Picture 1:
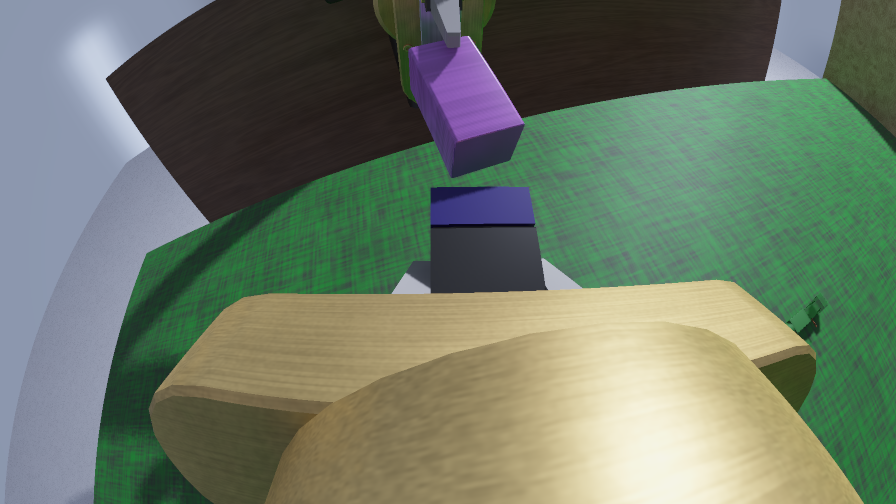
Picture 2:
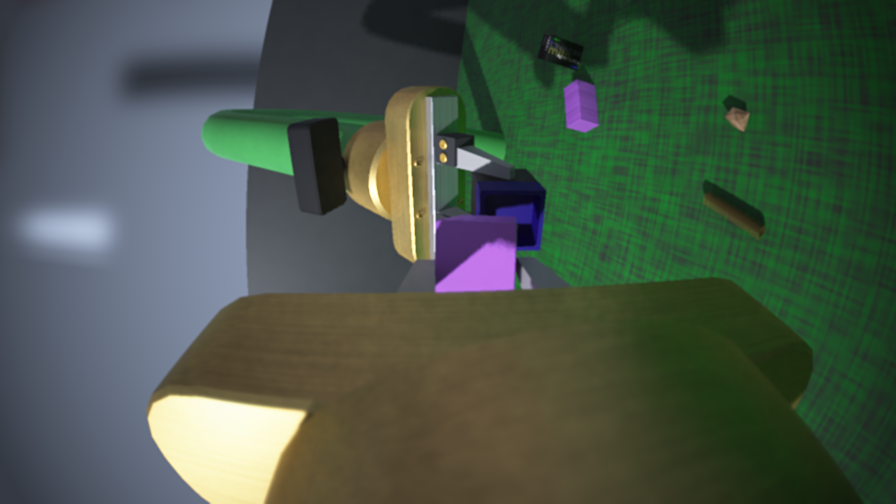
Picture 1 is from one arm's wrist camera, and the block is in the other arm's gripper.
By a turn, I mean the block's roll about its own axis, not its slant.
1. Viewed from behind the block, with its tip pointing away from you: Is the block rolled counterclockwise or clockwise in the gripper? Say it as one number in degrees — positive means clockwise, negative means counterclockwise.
2
